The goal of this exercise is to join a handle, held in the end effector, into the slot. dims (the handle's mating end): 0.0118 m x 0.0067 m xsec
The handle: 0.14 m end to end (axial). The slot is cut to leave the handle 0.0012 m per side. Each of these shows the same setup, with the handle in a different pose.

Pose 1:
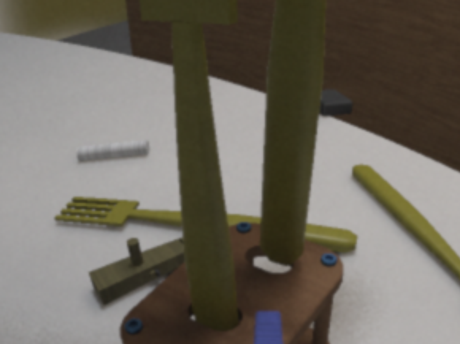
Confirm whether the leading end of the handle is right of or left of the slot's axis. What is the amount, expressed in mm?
right, 3.0 mm
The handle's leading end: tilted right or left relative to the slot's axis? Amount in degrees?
left, 3 deg
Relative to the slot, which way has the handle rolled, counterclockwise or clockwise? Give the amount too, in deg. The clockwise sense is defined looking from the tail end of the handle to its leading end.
counterclockwise, 11 deg
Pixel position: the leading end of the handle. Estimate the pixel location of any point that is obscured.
(280,259)
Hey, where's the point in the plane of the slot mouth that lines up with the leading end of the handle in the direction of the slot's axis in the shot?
(280,260)
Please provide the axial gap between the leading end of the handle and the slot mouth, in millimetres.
0.3 mm

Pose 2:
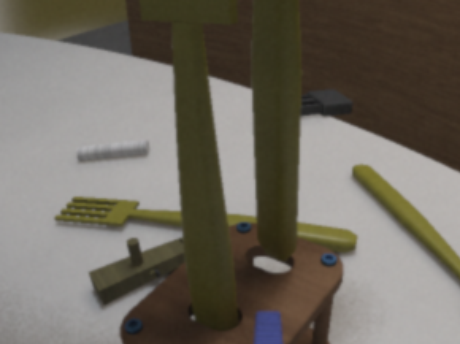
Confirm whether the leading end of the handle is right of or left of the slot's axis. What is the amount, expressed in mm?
right, 2.0 mm
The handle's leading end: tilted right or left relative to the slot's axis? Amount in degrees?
right, 1 deg
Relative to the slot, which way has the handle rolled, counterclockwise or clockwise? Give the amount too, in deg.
clockwise, 14 deg
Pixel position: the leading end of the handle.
(276,254)
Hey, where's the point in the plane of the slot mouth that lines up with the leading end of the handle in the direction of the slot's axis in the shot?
(276,259)
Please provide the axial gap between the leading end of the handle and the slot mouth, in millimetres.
1.8 mm

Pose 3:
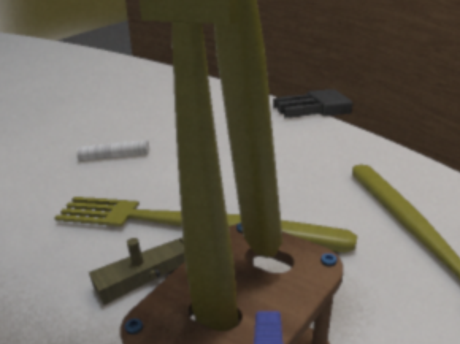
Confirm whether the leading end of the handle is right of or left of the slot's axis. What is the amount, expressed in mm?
left, 1.3 mm
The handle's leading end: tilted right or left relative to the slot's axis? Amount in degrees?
right, 5 deg
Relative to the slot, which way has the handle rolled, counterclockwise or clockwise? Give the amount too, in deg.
clockwise, 16 deg
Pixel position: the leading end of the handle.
(264,251)
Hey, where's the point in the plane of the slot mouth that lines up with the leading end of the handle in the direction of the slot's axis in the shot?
(264,268)
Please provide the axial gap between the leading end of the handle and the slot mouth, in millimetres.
5.6 mm

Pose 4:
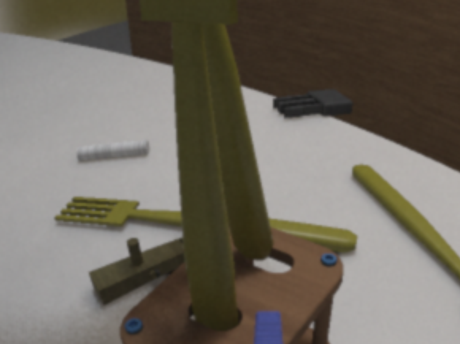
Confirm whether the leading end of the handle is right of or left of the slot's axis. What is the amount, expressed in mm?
left, 3.5 mm
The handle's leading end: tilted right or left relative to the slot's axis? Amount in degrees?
right, 10 deg
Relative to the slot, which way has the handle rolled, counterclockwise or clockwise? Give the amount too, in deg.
0 deg
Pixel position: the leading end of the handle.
(256,255)
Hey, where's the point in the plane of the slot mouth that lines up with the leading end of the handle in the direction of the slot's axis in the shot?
(256,257)
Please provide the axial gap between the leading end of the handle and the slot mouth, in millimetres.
0.7 mm

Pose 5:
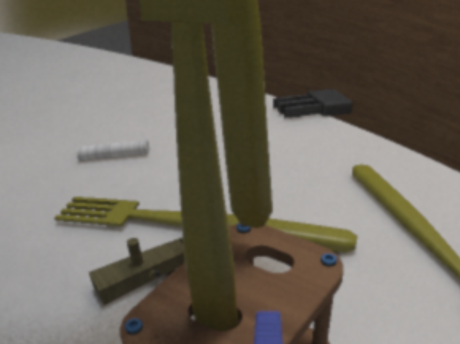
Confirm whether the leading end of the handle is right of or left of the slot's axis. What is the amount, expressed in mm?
left, 4.2 mm
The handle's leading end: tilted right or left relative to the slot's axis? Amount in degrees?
right, 3 deg
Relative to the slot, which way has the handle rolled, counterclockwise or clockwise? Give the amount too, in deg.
counterclockwise, 1 deg
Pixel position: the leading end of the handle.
(252,223)
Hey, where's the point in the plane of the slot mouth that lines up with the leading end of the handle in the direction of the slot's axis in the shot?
(253,251)
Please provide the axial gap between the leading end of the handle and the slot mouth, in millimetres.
9.3 mm

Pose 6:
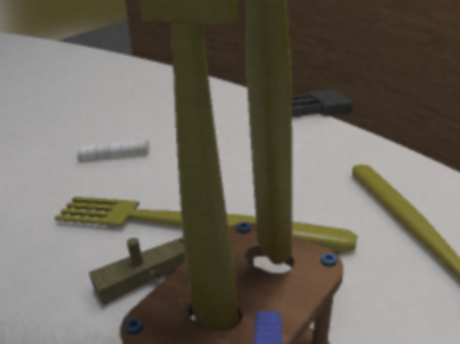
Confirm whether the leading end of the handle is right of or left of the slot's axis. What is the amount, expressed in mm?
right, 1.5 mm
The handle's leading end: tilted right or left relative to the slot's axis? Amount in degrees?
right, 2 deg
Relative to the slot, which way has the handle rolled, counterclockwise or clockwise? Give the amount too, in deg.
clockwise, 28 deg
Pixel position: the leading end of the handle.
(275,256)
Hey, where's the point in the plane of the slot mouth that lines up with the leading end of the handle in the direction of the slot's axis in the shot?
(275,260)
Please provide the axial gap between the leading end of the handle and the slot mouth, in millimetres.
1.3 mm

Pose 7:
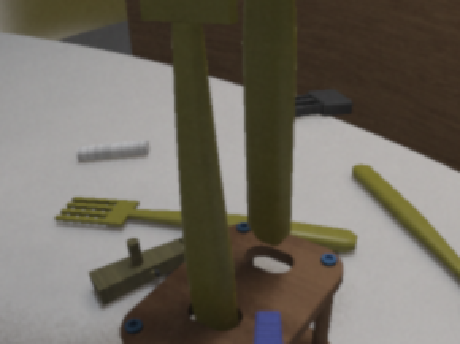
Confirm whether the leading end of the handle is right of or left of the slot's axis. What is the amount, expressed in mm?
0.0 mm
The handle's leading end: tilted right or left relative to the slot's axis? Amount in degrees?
0 deg
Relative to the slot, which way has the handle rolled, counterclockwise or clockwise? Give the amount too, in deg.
0 deg
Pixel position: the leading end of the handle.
(269,239)
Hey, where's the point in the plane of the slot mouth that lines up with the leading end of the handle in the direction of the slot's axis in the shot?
(269,258)
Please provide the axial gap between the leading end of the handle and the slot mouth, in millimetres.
6.6 mm

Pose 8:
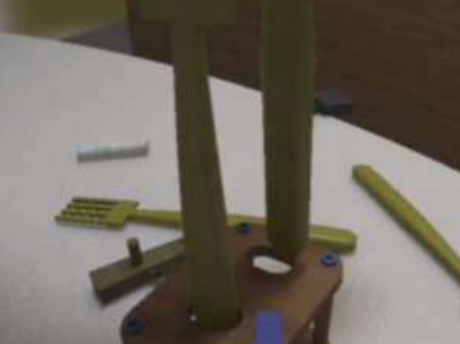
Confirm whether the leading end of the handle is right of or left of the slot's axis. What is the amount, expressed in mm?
right, 4.8 mm
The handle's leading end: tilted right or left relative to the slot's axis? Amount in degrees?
right, 1 deg
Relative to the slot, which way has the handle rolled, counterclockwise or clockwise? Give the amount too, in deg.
clockwise, 3 deg
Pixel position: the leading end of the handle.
(287,252)
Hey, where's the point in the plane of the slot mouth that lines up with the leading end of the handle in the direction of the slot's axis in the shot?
(287,260)
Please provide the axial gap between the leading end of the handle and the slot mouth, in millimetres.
2.9 mm
